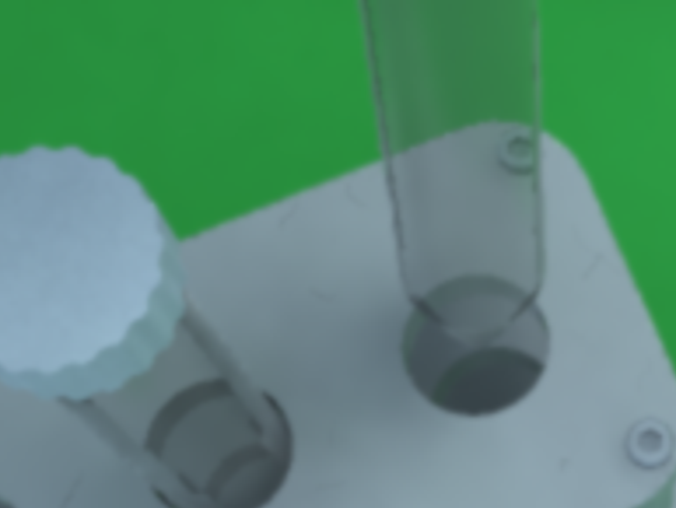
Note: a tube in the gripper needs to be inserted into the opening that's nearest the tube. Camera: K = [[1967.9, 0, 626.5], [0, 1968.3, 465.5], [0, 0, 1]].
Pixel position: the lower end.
[479, 334]

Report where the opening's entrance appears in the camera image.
[475, 344]

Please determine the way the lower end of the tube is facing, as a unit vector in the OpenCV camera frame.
[-0.02, 0.45, 0.89]

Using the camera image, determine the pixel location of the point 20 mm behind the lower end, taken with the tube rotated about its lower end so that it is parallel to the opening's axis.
[459, 271]

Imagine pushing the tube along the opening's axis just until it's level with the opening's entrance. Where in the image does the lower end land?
[479, 336]

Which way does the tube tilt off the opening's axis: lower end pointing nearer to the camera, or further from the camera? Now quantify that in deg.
12° nearer

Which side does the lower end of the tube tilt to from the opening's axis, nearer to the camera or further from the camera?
Nearer

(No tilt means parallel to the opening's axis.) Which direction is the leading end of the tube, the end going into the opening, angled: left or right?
left

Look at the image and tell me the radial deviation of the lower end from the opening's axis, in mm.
1
